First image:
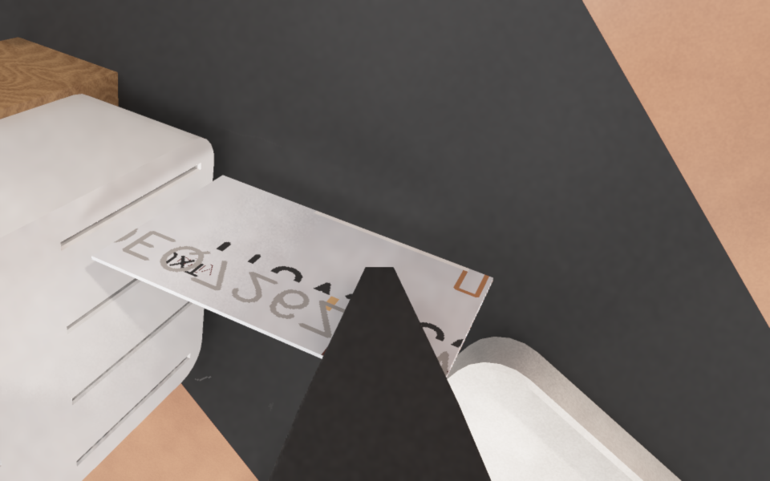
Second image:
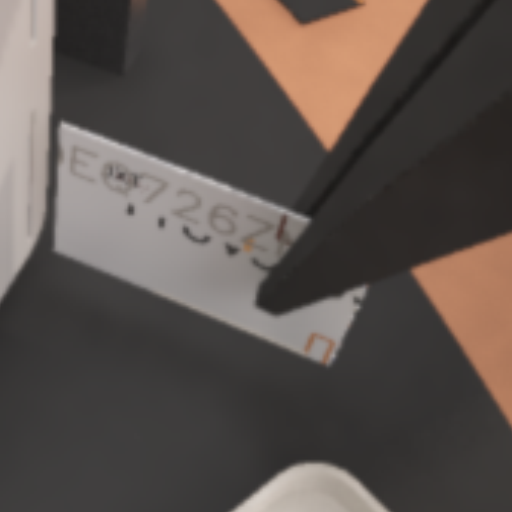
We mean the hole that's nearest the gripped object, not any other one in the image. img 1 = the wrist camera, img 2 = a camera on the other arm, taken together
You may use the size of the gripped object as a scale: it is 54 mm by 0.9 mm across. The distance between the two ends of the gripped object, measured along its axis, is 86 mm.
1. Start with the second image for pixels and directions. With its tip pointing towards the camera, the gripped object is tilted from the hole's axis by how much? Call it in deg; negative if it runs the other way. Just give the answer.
0
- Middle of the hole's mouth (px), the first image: (139, 201)
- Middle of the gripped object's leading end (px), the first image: (164, 211)
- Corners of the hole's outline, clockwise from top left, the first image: (66, 241), (197, 166), (197, 170), (66, 245)
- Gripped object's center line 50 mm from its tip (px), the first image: (332, 279)
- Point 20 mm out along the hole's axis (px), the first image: (203, 226)
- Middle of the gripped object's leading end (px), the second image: (57, 190)
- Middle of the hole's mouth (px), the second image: (30, 180)
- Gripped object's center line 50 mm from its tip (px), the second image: (228, 260)
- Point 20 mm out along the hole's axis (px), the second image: (97, 207)
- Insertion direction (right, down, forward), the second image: [-0.88, -0.38, 0.27]
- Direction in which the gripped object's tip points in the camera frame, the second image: [-0.88, -0.38, 0.27]
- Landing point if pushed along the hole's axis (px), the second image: (30, 180)
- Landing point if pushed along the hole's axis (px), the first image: (139, 201)

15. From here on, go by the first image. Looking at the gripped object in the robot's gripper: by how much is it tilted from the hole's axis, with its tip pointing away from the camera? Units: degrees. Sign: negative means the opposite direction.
0
